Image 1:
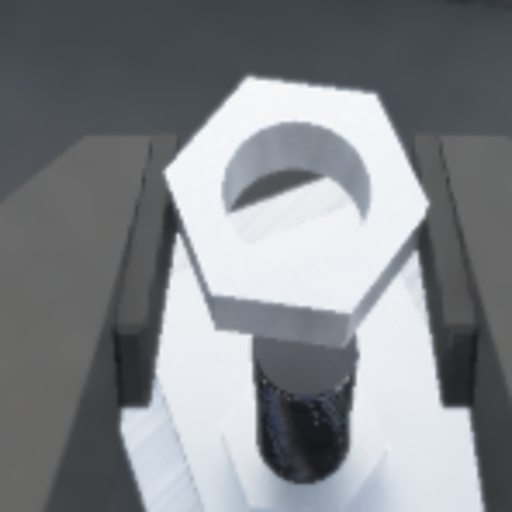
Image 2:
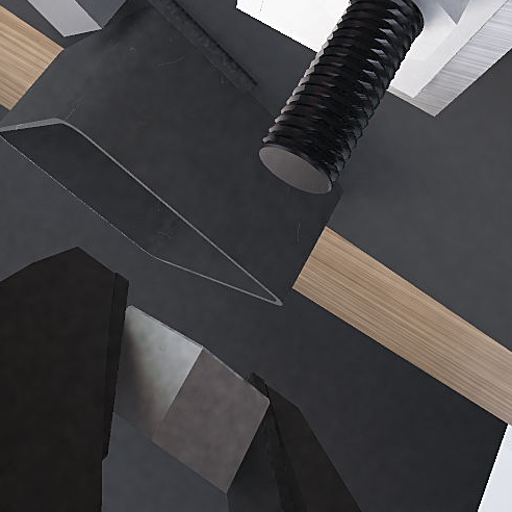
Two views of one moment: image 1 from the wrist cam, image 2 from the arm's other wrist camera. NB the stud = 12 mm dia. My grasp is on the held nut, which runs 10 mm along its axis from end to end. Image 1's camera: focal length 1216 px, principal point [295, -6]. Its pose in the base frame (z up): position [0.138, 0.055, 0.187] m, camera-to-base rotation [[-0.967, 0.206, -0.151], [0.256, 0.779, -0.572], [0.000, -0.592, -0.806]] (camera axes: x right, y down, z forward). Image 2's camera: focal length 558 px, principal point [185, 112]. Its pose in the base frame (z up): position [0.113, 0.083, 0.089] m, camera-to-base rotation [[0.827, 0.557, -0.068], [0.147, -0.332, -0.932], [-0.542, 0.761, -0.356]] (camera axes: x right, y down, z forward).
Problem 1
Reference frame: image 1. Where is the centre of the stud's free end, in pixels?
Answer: [305, 345]

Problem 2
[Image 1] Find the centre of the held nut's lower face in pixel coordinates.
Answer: [294, 233]

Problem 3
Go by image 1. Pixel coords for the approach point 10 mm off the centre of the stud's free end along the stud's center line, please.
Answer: [305, 309]

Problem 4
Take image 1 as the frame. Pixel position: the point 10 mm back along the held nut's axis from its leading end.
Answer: [296, 190]

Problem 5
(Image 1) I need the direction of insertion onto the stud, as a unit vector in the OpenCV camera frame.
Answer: [0.00, 0.59, 0.81]

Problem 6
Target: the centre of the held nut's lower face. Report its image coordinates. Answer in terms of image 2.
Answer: [194, 354]

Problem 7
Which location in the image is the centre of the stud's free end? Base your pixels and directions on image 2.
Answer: [292, 170]

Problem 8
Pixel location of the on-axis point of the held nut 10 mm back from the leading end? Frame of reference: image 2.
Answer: [149, 433]

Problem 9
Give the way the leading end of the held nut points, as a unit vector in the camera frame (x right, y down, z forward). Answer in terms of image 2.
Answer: [0.53, -0.73, 0.43]

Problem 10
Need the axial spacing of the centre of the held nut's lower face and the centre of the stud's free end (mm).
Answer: 27.8

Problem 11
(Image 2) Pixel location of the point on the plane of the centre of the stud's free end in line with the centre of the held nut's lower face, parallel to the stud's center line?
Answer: [298, 175]

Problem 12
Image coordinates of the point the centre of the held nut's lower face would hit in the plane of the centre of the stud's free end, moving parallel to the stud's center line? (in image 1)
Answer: [294, 345]

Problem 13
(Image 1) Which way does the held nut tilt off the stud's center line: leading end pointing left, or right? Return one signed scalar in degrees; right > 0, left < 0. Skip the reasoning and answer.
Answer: -1

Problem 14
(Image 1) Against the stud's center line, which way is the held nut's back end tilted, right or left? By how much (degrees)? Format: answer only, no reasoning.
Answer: 1° right

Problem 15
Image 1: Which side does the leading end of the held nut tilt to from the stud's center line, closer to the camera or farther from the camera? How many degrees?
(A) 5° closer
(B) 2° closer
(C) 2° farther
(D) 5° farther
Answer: D
